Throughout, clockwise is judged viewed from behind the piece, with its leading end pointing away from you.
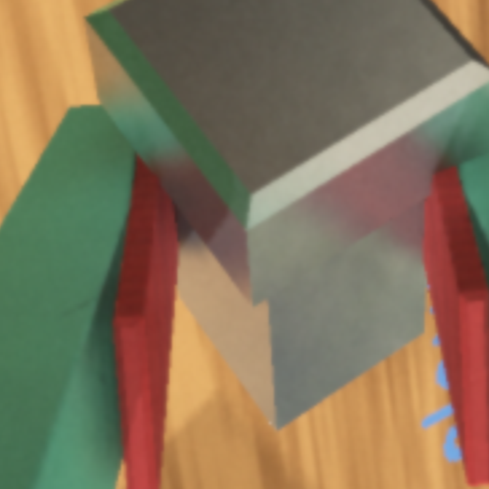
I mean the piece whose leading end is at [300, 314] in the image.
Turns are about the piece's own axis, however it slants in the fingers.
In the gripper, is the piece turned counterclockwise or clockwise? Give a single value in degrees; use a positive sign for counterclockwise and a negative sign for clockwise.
31
